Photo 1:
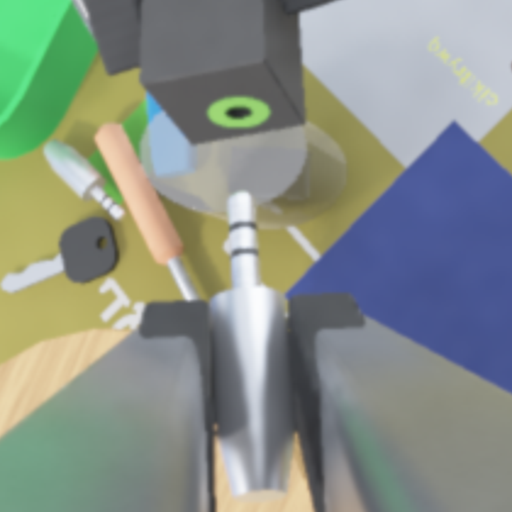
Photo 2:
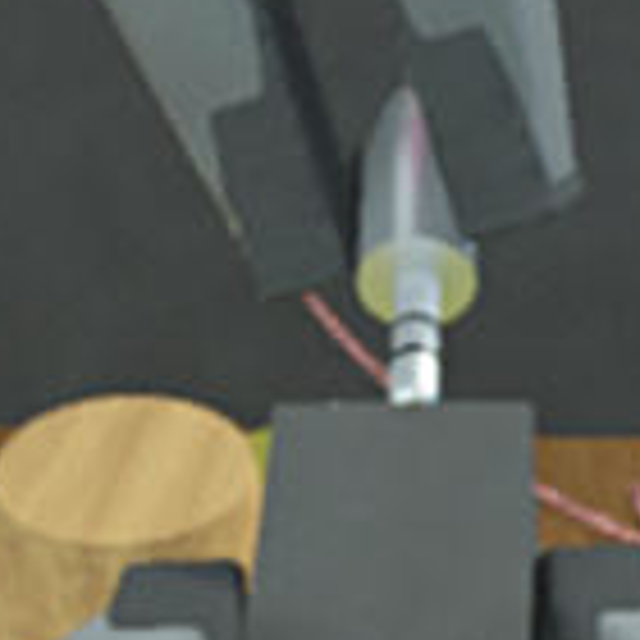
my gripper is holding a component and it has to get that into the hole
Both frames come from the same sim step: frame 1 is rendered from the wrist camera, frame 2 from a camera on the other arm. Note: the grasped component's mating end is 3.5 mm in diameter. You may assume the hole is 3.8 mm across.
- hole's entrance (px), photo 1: [238, 112]
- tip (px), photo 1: [240, 195]
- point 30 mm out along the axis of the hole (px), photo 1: [243, 333]
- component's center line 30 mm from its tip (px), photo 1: [256, 437]
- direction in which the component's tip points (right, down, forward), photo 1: [-0.06, -0.81, 0.58]
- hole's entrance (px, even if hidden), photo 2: [398, 518]
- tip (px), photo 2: [413, 409]
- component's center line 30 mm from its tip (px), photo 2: [419, 157]
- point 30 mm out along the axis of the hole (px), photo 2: [419, 231]
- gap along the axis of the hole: 11.5 mm
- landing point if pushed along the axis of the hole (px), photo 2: [405, 531]
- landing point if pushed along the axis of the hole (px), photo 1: [239, 117]
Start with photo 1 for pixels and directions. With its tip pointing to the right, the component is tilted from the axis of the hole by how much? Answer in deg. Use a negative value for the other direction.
-2.2
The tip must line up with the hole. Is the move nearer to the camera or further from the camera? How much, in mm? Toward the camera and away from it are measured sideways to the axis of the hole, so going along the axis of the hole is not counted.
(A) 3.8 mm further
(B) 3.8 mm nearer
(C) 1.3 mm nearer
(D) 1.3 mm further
C
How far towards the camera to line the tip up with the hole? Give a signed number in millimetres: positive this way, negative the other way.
1.3
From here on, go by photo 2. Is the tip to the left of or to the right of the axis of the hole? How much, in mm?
right, 0.5 mm
